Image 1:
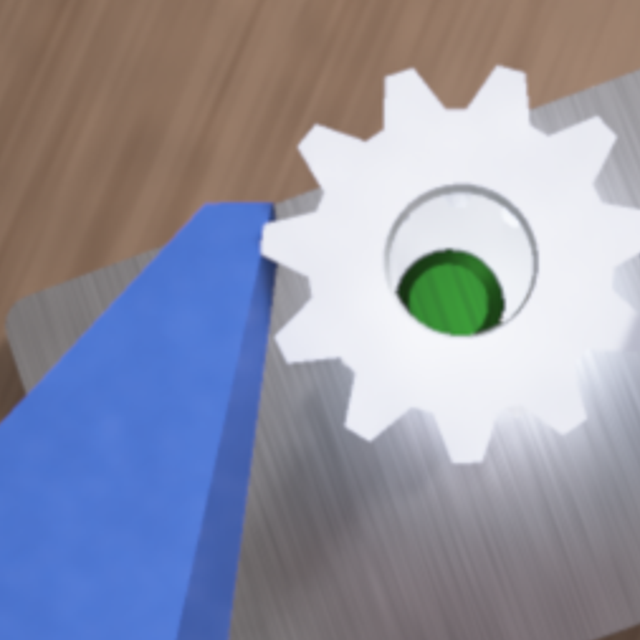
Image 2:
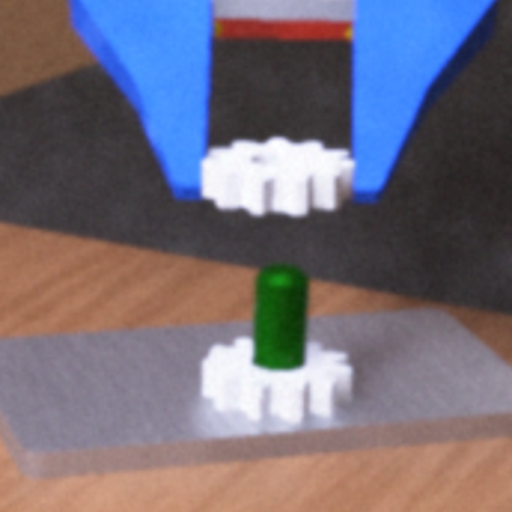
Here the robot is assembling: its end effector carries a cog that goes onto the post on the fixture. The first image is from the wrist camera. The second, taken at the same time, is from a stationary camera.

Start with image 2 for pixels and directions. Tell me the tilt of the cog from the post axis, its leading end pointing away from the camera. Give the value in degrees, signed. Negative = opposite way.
0

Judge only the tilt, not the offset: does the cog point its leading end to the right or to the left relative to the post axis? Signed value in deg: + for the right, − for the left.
+2

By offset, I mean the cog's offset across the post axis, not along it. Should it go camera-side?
No.

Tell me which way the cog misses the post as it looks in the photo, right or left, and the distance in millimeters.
Left, 2.0 millimeters

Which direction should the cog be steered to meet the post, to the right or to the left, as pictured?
It should be steered to the right.
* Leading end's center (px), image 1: (460, 264)
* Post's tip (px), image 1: (448, 303)
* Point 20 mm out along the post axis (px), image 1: (437, 302)
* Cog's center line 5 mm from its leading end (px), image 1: (460, 262)
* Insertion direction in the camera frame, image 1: [0.03, 0.05, 1.00]
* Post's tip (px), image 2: (283, 269)
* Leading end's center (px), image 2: (278, 192)
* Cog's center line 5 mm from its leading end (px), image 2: (278, 170)
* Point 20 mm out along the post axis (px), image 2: (287, 181)
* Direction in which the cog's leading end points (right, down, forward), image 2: [-0.02, 0.96, 0.27]
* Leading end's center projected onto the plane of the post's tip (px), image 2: (273, 273)
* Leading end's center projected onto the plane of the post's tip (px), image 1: (466, 272)

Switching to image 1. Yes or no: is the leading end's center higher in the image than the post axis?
Yes

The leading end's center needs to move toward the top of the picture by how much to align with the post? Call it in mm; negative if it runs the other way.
-3.3

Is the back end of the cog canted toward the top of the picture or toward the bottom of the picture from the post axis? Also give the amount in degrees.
0 degrees
